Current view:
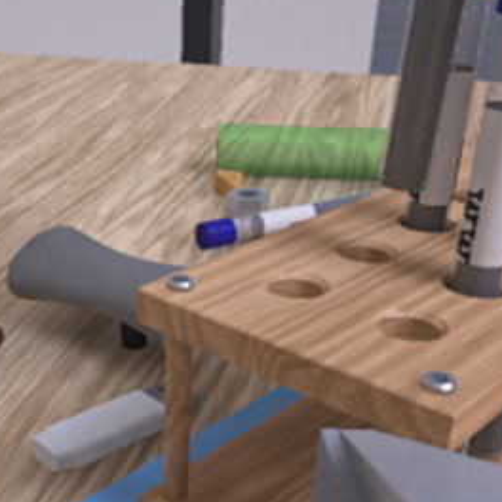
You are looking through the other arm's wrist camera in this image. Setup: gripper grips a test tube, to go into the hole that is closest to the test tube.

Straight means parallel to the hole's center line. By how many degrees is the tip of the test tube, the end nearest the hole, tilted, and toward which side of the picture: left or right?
3° to the left
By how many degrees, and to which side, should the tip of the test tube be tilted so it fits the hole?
3° to the right
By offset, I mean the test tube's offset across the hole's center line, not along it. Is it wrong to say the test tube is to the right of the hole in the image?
No
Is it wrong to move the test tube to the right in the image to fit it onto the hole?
Yes
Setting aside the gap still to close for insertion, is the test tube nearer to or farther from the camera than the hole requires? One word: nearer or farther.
nearer
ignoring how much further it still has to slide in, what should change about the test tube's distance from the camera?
make it farther
